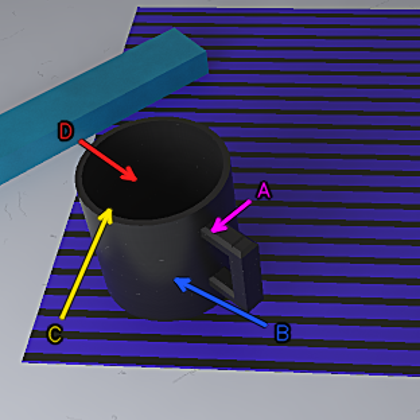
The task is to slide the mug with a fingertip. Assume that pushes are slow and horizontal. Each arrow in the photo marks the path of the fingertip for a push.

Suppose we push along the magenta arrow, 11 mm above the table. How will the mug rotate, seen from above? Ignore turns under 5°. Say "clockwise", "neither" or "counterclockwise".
neither
